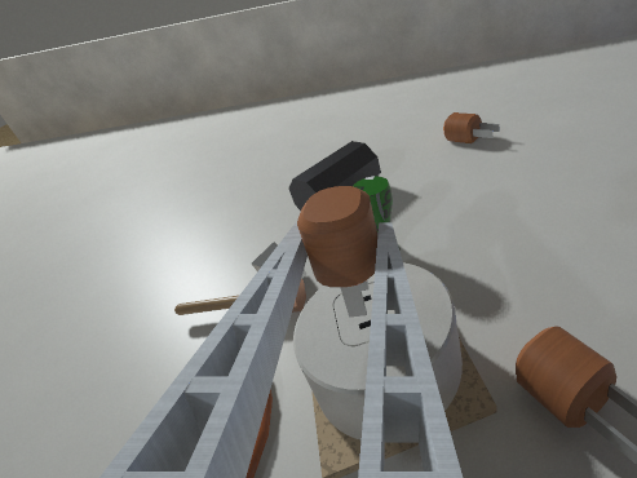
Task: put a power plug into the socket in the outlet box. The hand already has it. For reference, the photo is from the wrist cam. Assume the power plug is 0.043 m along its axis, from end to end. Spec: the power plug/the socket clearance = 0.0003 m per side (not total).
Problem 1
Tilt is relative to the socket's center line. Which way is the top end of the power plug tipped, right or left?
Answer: It's tipped right.

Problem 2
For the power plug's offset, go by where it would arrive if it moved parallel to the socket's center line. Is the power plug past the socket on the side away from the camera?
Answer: No

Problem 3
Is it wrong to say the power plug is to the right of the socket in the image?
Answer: Yes

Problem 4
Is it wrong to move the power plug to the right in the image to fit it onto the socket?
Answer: No

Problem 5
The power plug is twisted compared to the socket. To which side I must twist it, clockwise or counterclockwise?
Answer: Counterclockwise

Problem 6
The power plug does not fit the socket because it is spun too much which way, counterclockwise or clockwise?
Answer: clockwise
